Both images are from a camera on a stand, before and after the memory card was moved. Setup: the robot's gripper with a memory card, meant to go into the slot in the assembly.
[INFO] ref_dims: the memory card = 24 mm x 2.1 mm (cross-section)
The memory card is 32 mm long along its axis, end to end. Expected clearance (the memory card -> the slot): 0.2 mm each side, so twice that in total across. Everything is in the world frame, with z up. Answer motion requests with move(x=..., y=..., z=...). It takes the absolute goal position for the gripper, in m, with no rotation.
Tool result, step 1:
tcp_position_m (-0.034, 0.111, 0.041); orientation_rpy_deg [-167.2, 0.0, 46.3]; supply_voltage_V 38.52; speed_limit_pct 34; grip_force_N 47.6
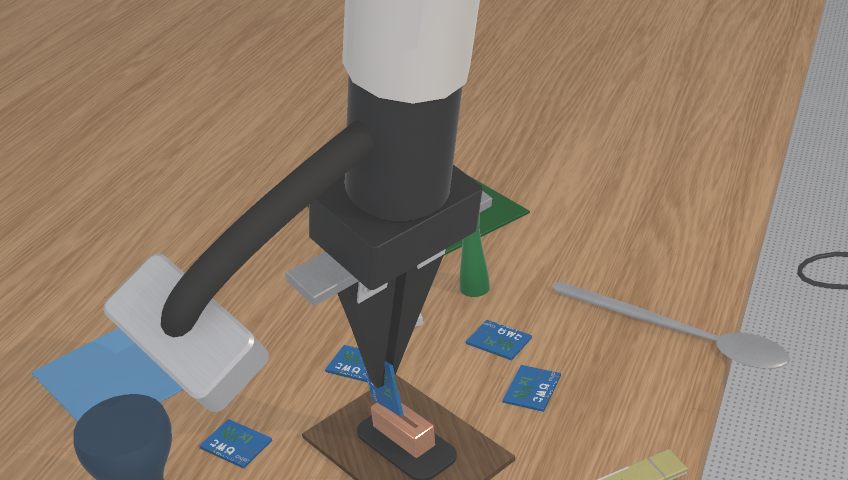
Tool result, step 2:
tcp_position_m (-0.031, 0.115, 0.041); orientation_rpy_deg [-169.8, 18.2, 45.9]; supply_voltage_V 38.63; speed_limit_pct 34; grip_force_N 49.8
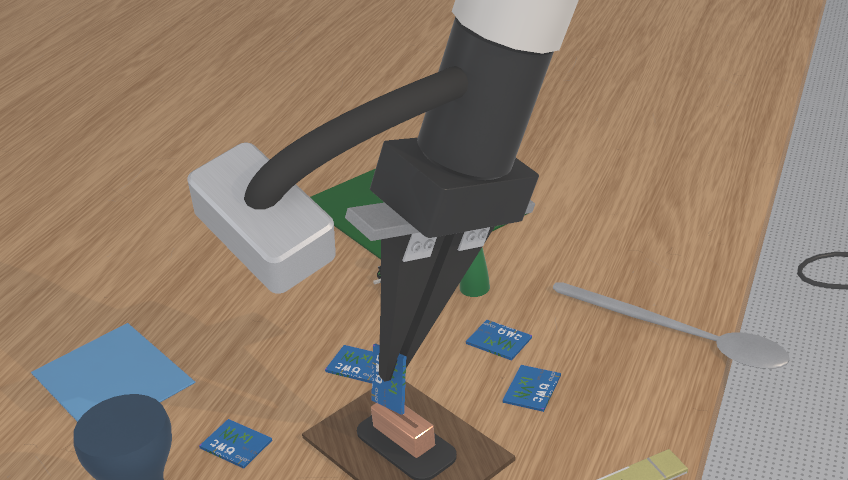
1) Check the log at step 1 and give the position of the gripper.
(-0.034, 0.111, 0.041)
